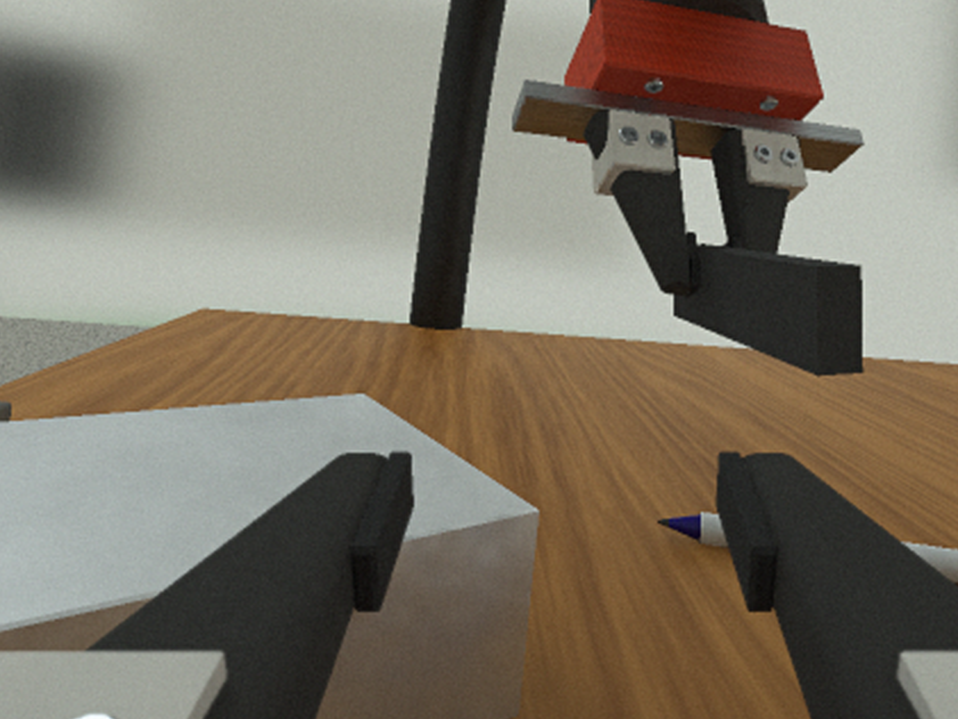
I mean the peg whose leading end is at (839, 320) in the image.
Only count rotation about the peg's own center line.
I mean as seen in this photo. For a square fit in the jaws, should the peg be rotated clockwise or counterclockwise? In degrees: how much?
clockwise, 6.1 degrees
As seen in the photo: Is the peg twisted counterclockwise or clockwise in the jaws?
counterclockwise
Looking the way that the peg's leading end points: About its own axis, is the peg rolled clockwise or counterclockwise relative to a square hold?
clockwise
